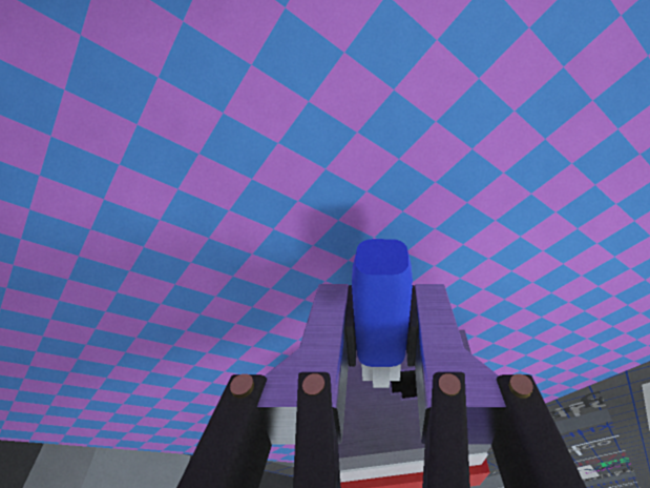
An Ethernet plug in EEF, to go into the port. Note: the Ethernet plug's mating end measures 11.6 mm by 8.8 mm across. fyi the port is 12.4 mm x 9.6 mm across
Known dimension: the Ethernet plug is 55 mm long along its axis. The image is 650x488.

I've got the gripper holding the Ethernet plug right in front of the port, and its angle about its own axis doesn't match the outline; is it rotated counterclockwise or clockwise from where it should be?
It's rotated 6° clockwise from where it should be.
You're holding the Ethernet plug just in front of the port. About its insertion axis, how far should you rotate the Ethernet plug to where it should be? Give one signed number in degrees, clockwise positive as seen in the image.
-6°
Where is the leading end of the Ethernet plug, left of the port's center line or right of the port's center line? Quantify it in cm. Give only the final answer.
0.92 cm left
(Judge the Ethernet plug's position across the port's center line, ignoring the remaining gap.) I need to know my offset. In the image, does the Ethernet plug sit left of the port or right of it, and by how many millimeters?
Left of it, 9.2 mm
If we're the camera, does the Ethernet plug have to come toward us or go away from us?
away from us
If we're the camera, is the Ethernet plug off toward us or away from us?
toward us
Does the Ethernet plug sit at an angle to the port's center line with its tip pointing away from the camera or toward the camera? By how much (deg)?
3 degrees toward
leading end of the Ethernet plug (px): (381, 370)
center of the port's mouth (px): (407, 380)
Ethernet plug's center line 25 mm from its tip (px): (381, 327)
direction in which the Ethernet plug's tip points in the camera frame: [0.00, 0.76, 0.65]
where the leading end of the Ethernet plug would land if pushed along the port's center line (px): (382, 393)
